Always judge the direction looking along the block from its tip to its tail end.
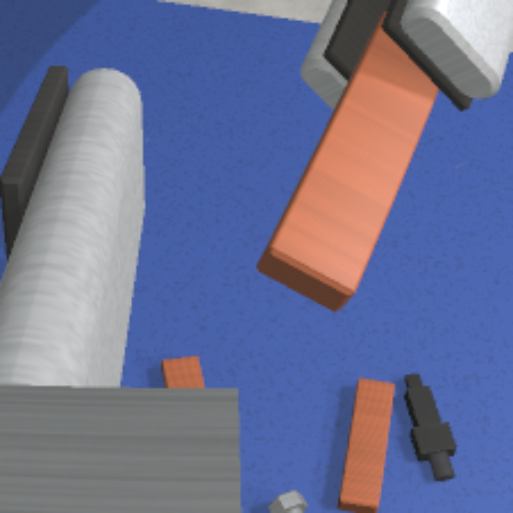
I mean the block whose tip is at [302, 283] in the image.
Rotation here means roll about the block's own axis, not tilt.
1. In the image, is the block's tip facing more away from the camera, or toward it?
toward
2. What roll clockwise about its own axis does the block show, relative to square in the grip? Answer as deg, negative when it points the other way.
-25
